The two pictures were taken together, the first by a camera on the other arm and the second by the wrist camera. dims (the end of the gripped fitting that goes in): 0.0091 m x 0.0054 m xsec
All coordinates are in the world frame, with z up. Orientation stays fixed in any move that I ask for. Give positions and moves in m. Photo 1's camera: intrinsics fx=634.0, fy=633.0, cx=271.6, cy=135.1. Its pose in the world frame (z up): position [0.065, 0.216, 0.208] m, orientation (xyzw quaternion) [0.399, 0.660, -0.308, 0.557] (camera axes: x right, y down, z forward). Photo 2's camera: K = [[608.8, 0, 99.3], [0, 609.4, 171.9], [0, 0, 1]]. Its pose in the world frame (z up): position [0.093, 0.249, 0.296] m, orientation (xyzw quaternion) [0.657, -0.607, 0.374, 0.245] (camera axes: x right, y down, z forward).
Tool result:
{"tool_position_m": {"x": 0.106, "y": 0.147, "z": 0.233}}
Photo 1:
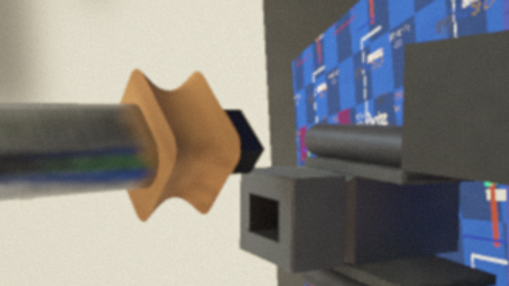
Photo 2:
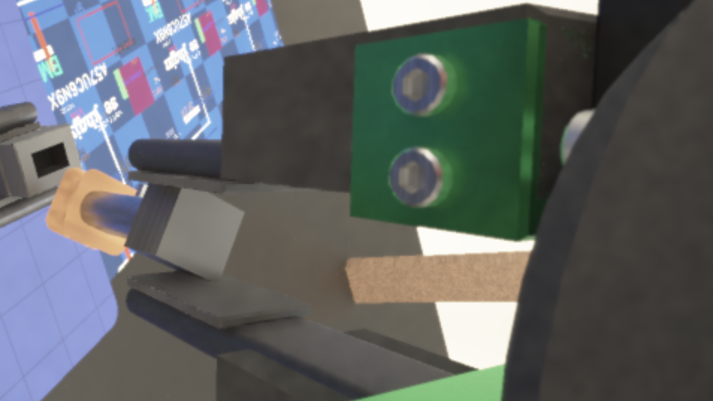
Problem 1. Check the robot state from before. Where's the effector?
{"x": 0.106, "y": 0.147, "z": 0.233}
